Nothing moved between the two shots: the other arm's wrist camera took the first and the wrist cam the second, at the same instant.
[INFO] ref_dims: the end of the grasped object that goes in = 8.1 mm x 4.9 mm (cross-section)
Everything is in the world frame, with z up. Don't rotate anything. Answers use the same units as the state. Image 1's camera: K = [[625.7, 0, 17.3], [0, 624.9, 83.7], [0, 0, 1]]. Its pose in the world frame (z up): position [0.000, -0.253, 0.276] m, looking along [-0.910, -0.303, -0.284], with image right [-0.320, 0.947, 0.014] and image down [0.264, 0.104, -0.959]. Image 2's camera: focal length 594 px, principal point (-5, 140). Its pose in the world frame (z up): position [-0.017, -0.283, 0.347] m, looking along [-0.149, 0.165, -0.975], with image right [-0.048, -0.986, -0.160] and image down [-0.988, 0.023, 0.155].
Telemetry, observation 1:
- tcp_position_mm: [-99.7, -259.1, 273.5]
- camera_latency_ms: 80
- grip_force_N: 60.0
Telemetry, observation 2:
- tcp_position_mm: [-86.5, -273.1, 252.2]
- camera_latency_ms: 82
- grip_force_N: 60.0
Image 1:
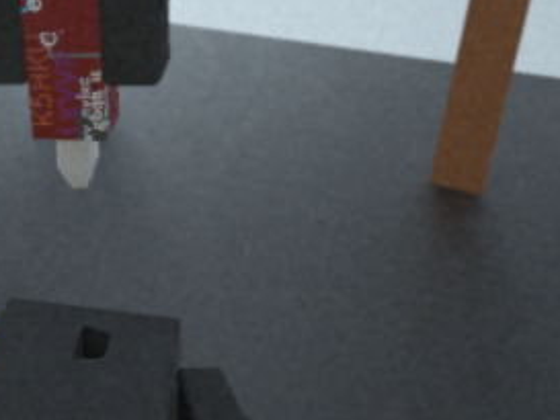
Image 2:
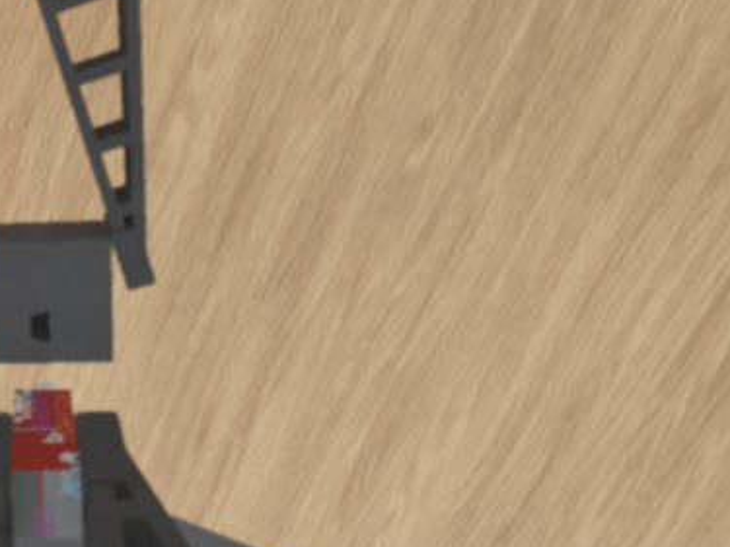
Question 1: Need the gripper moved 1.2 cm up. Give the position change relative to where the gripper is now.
[0.0, 0.0, 12.0]
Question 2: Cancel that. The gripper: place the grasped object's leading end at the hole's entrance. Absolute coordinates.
[-87.0, -270.1, 223.5]
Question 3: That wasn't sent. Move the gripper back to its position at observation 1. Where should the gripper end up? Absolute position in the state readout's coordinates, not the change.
[-99.7, -259.1, 273.5]
